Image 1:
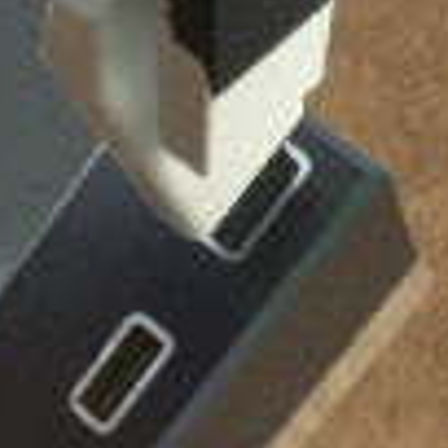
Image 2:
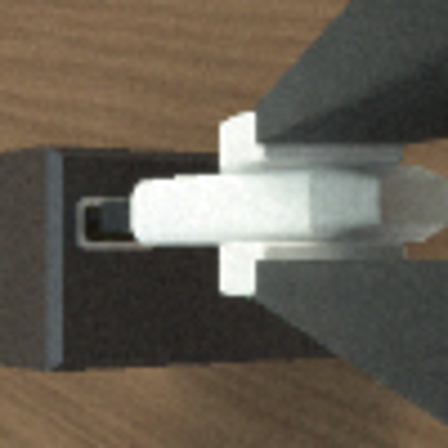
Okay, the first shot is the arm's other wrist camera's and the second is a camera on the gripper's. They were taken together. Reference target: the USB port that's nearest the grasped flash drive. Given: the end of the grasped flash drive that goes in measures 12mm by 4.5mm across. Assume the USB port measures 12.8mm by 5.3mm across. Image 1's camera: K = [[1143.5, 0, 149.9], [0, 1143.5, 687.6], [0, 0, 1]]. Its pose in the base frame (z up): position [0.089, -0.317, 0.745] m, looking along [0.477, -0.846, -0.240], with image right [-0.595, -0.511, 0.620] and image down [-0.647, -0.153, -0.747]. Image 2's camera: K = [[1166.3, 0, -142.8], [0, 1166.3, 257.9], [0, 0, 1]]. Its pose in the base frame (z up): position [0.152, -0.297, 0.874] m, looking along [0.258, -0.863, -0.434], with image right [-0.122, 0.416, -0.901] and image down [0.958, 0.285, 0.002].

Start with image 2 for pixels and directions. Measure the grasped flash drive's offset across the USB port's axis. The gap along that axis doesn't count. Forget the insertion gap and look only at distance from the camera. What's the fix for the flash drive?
Move it toward the camera.
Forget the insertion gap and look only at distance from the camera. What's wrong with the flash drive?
Too far from the camera.
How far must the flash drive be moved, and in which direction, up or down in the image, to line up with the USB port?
1 mm down
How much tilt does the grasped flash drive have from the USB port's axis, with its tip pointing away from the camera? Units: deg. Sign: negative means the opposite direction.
2
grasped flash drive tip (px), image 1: (249, 201)
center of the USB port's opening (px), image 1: (252, 198)
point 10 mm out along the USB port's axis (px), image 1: (231, 166)
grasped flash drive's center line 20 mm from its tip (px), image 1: (208, 123)
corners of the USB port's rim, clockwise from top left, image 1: (270, 141), (302, 165), (234, 255), (203, 230)
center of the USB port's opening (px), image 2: (118, 223)
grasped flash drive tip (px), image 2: (132, 216)
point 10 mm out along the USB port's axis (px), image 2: (163, 221)
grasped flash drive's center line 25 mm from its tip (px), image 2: (252, 210)
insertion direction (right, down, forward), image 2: [-0.43, 0.00, 0.90]
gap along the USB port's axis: 0.002 m
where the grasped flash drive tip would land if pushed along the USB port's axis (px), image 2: (122, 217)
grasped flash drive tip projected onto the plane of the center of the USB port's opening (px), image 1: (253, 208)
